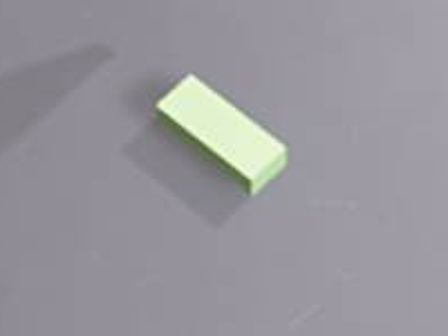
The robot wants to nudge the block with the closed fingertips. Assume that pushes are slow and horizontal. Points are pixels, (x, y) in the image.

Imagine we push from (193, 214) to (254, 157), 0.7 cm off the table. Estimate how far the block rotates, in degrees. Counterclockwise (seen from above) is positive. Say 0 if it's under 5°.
31
